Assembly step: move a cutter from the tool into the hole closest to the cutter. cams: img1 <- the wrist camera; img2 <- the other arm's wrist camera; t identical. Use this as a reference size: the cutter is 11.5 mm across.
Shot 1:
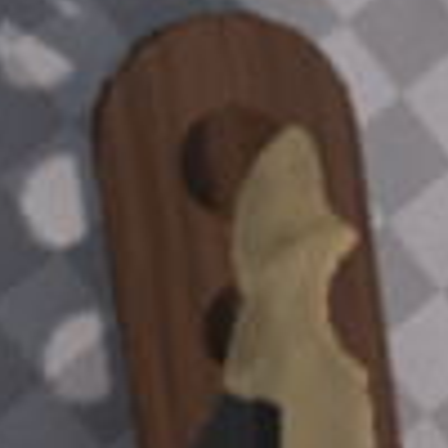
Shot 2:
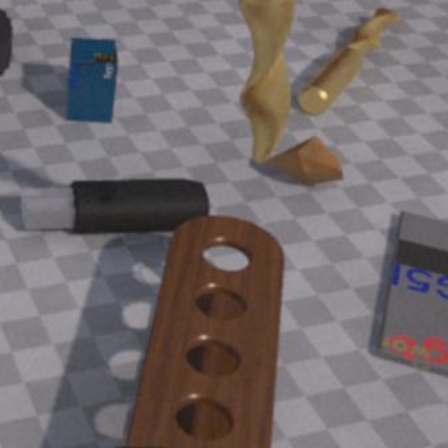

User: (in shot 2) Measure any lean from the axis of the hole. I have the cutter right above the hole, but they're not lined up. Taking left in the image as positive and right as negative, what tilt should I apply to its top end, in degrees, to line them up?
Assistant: -7°

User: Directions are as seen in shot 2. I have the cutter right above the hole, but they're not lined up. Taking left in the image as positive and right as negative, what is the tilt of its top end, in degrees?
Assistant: 7°

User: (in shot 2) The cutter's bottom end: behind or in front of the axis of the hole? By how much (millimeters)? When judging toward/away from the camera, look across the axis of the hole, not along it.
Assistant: 0.5 mm in front

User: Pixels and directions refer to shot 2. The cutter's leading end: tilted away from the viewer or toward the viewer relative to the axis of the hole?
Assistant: Away

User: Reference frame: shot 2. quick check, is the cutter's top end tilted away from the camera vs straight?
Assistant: no
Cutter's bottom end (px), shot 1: (294,180)
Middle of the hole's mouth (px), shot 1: (232,162)
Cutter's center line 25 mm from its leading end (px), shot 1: (295,287)
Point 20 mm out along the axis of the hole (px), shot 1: (248,171)
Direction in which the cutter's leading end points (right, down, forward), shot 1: [-0.05, -0.45, 0.89]
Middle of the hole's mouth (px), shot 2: (227,253)
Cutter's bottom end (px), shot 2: (263,144)
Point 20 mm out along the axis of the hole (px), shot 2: (240,191)
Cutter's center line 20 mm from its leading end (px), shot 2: (265,86)
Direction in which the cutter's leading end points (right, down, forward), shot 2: [0.16, 0.58, 0.80]
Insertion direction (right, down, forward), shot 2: [-0.05, 0.78, 0.63]
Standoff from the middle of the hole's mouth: 35.0 mm
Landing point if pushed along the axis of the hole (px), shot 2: (238,257)
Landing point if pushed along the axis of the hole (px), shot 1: (259,164)

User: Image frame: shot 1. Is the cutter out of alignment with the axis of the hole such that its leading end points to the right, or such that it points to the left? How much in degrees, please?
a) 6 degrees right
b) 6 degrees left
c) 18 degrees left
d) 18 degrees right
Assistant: a

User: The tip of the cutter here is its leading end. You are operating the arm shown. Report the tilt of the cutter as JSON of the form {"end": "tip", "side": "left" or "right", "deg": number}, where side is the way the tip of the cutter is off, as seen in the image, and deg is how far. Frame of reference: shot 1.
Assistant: {"end": "tip", "side": "right", "deg": 6}
